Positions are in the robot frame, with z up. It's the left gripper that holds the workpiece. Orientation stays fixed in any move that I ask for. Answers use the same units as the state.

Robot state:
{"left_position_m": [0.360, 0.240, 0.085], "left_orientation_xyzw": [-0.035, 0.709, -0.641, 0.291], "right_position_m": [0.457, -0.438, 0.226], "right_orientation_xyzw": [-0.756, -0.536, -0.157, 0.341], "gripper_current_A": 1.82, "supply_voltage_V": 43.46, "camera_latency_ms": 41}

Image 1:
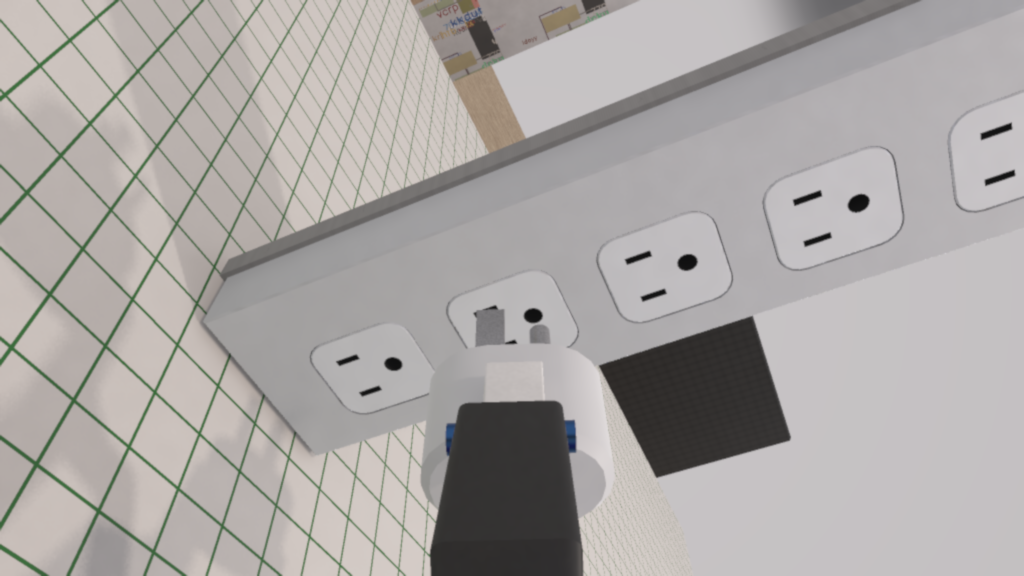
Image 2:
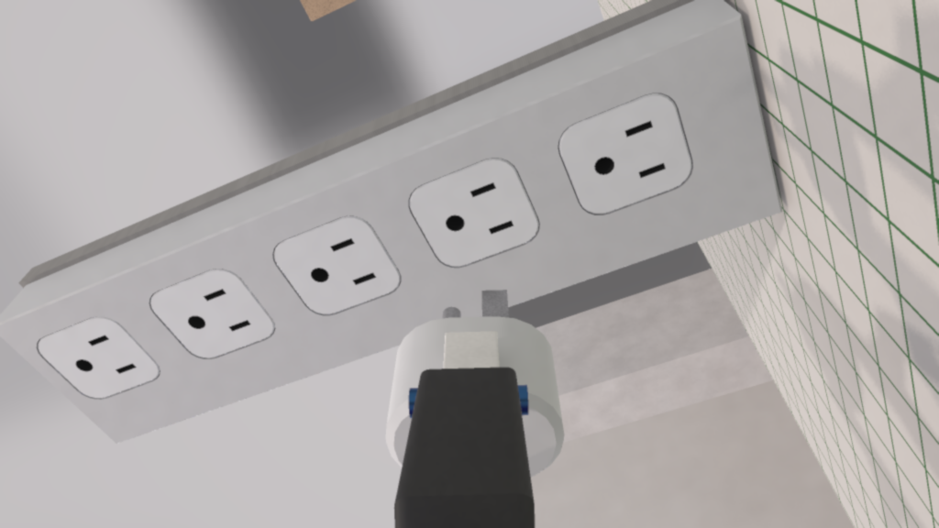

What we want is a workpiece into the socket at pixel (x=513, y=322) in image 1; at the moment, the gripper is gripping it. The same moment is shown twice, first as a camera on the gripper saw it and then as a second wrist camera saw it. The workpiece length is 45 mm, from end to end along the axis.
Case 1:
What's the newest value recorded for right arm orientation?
[-0.756, -0.536, -0.157, 0.341]
